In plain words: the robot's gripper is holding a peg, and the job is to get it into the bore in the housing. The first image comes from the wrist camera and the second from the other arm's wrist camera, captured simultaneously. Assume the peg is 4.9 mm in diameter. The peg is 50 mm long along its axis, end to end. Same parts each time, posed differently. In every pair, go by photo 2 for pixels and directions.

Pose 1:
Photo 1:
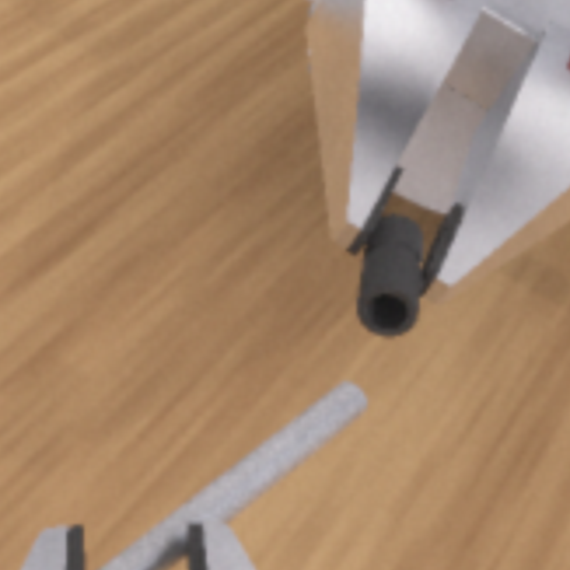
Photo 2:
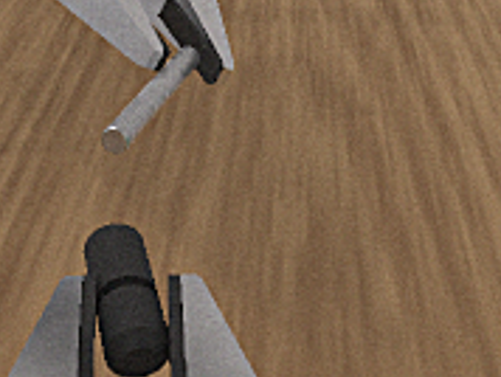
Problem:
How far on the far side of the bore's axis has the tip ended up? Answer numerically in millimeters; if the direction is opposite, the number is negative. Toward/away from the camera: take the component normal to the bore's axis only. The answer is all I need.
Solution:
0
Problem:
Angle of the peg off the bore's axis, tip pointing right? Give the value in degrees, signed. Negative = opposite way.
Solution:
-23

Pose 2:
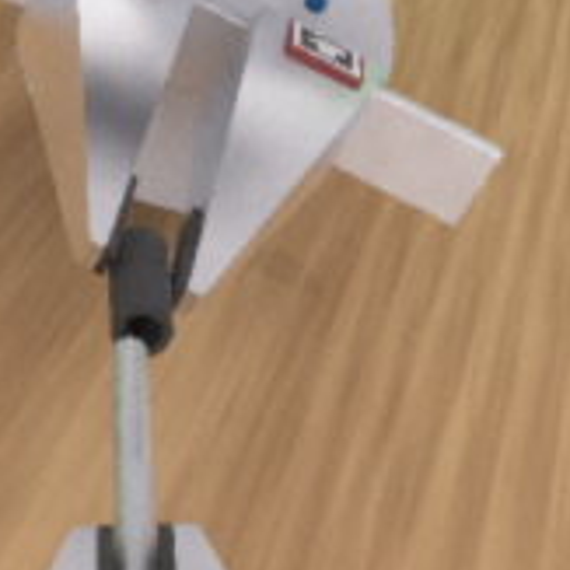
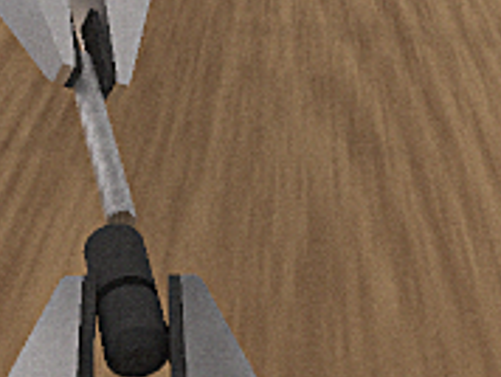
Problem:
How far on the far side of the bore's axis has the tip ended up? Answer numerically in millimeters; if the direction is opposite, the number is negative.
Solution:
1
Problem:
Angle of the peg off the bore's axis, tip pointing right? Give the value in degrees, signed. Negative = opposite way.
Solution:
0

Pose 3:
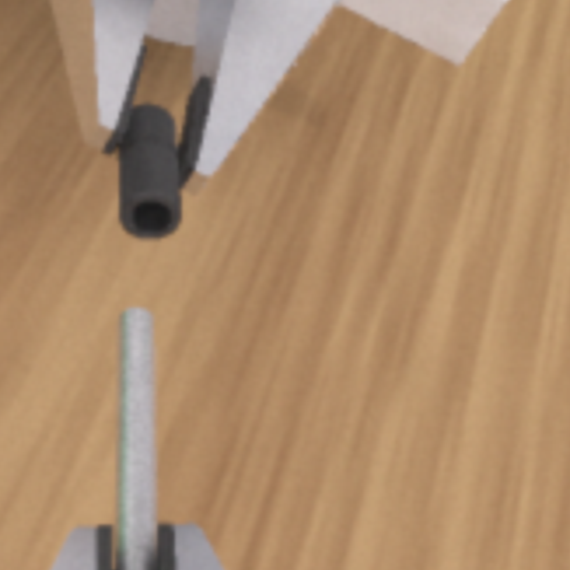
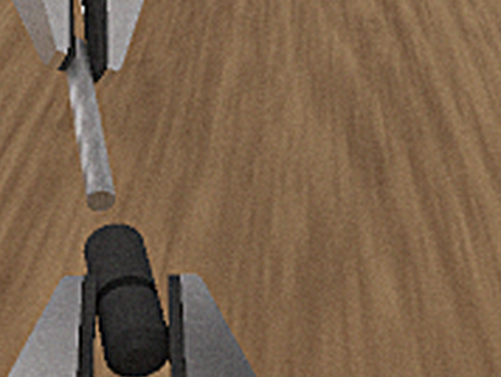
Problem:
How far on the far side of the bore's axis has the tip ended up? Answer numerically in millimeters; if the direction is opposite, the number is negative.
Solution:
4
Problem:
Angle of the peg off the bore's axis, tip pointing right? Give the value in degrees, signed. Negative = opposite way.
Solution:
-2

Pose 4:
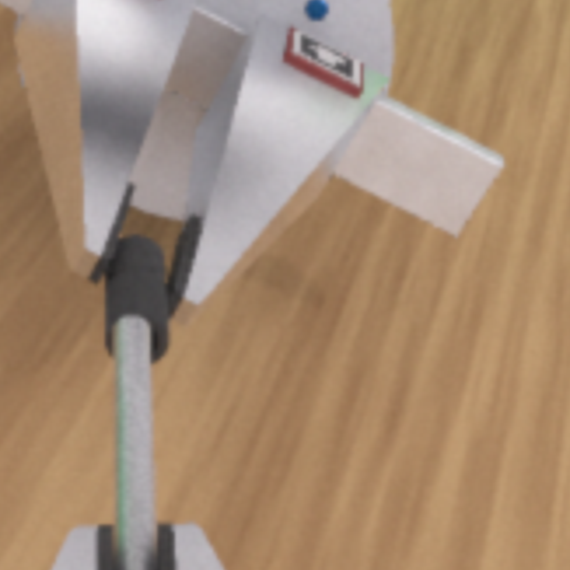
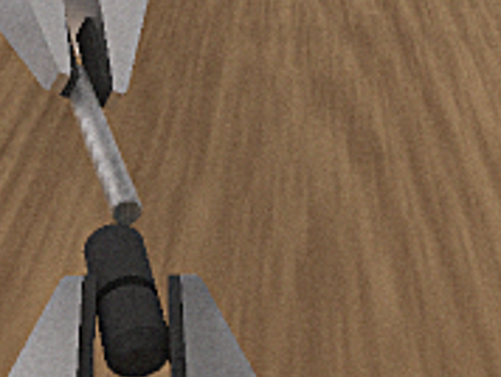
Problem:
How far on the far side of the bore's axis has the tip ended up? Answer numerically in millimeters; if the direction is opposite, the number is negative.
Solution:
-3
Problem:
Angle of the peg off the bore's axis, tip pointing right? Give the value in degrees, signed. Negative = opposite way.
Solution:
4

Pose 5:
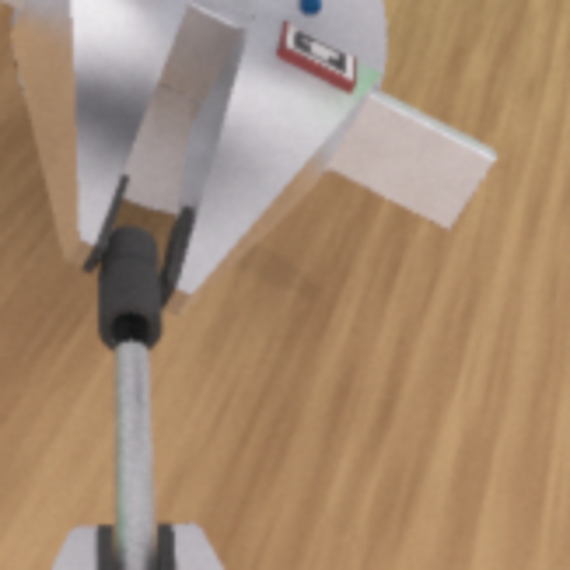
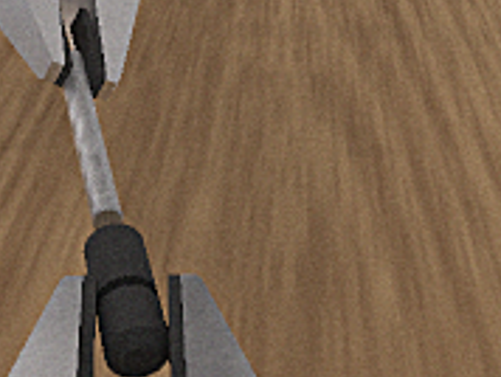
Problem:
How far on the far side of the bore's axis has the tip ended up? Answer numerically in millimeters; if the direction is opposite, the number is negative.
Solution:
0
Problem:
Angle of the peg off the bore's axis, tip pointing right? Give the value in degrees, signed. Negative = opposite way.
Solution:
0

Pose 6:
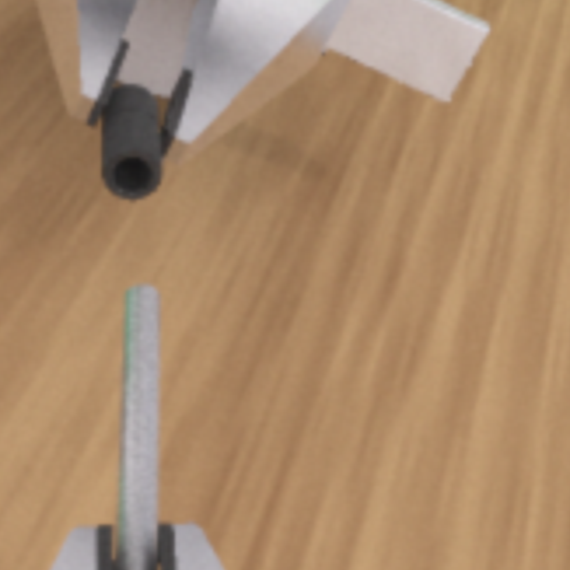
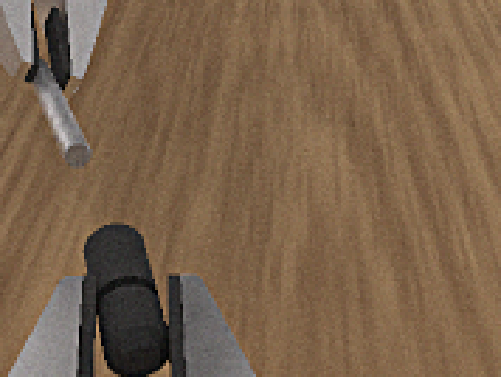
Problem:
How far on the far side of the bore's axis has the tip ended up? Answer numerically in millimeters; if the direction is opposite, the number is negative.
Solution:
2
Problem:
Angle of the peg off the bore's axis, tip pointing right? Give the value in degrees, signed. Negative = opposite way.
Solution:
5
